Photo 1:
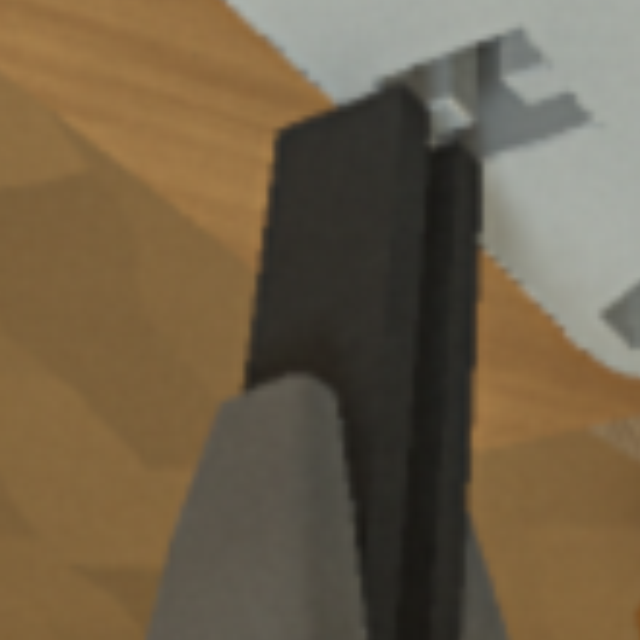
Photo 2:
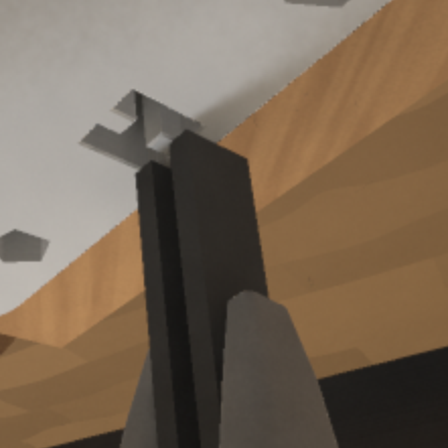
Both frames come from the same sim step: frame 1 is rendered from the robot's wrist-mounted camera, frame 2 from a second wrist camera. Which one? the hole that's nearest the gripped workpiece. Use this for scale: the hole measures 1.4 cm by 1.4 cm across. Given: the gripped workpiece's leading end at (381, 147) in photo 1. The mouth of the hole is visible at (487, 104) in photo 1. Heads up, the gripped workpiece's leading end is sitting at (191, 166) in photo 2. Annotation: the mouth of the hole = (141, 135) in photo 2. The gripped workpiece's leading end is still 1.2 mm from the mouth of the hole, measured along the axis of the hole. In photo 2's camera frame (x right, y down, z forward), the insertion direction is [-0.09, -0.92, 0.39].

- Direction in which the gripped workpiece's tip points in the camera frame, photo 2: [-0.09, -0.92, 0.39]
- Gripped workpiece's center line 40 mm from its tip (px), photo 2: (217, 386)
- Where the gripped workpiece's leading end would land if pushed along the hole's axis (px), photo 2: (190, 160)
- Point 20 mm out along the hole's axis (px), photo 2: (151, 242)
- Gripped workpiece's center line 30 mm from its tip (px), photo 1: (355, 444)
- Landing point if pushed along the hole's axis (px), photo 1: (382, 136)
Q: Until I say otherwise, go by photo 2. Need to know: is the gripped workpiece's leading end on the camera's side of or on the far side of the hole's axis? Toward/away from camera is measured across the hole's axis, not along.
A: Far side
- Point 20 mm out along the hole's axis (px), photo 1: (480, 296)
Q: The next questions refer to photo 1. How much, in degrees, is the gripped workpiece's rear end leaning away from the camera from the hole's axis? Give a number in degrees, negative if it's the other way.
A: 0
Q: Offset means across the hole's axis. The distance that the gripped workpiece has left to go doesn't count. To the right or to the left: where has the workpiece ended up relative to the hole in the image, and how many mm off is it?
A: To the left, 9.2 mm
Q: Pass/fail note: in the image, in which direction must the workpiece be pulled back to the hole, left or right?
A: Right
